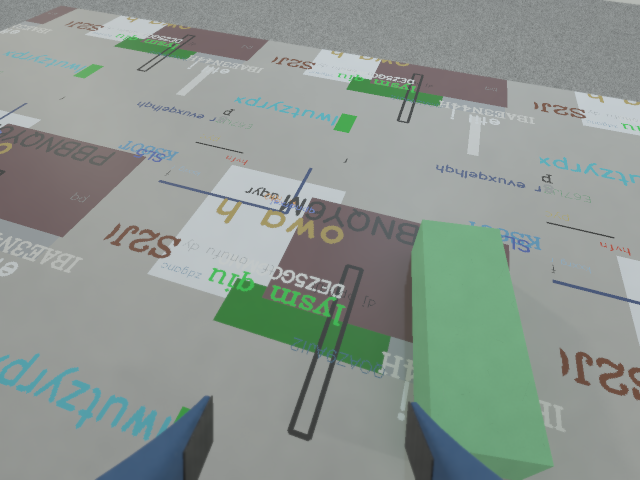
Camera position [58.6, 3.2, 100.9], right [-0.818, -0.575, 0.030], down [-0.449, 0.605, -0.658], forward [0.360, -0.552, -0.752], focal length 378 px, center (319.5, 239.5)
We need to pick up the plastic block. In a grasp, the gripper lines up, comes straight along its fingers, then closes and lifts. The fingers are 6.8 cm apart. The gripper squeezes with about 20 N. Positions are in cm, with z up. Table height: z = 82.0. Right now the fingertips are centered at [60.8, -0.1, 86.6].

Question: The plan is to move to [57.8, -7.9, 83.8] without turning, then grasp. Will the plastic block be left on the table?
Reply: No.

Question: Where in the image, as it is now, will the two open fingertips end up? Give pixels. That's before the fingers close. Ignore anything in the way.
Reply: [384, 336] and [521, 340]

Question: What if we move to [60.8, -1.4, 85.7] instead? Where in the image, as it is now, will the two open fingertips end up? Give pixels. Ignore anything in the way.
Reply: [242, 395] and [416, 400]

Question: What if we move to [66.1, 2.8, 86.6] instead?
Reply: [48, 397] and [237, 402]

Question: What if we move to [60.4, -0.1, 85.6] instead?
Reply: [227, 434] and [411, 439]

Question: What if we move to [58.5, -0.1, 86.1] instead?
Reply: [265, 465] and [464, 471]

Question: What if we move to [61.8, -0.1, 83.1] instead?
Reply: [212, 428] and [370, 432]

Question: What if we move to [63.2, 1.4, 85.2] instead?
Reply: [145, 424] and [324, 429]
